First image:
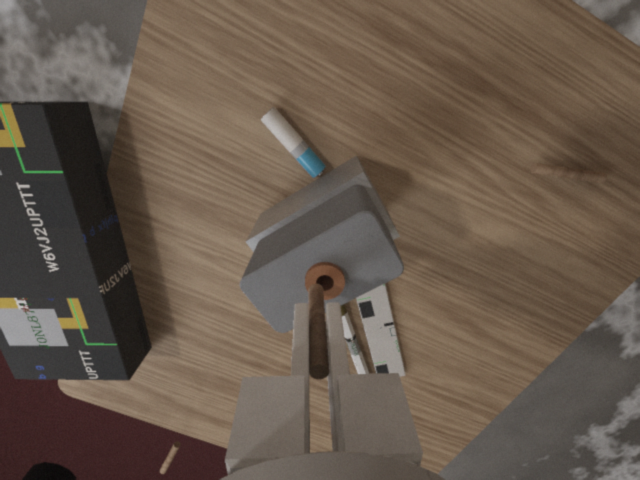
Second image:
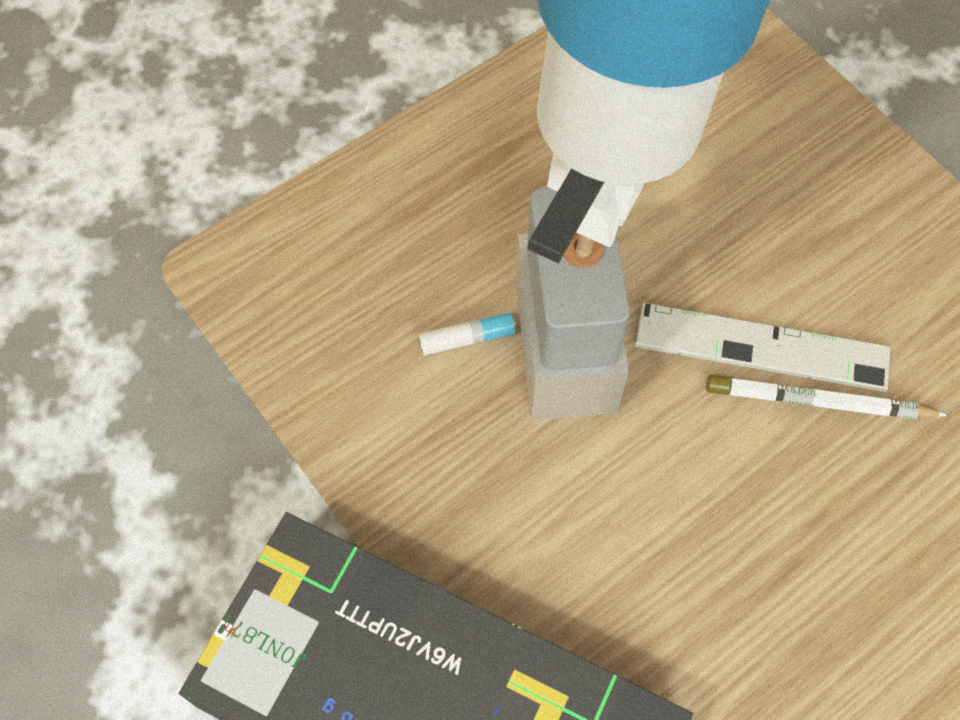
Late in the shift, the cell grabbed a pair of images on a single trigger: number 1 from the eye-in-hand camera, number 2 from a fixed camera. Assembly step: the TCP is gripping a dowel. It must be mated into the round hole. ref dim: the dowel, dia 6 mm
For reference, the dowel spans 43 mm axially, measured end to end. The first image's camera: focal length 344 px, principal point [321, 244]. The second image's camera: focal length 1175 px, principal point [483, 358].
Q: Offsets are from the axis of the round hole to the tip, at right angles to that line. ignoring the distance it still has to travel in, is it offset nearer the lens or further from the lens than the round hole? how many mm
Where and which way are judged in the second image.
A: nearer the lens, 3.9 mm
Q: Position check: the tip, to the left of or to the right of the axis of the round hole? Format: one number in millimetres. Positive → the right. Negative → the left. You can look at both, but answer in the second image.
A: 0.6
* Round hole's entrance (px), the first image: [324, 283]
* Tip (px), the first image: [315, 289]
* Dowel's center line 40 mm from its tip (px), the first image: [319, 365]
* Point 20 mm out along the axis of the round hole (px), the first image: [324, 312]
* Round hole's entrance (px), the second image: [582, 245]
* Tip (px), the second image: [583, 251]
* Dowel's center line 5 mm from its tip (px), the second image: [585, 244]
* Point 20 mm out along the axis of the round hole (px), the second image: [586, 218]
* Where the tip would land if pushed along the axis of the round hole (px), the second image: [583, 254]
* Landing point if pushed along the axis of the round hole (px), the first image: [316, 286]
